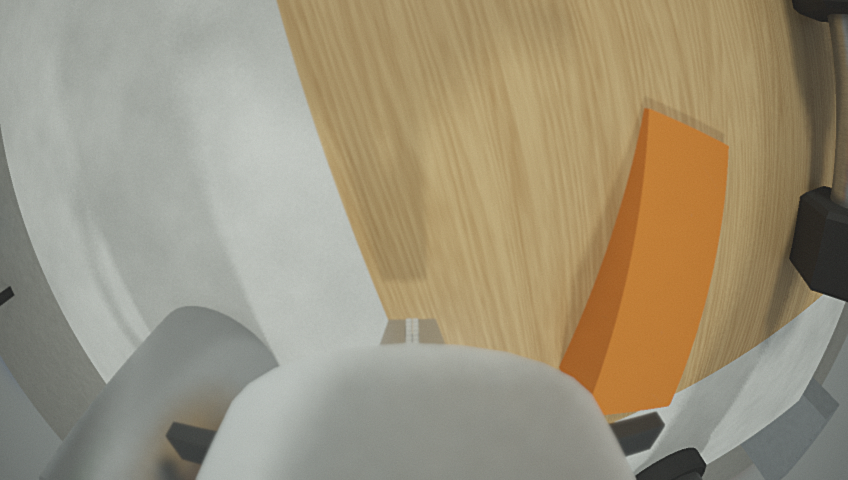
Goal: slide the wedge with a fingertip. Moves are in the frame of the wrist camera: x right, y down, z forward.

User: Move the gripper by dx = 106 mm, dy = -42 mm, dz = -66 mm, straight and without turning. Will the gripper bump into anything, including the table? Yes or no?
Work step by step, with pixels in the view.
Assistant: Path of the gripper's tip: (412, 330) to (810, 199)
Height above the table: 12 mm to 61 mm
Nothing is in the way.
Answer: No
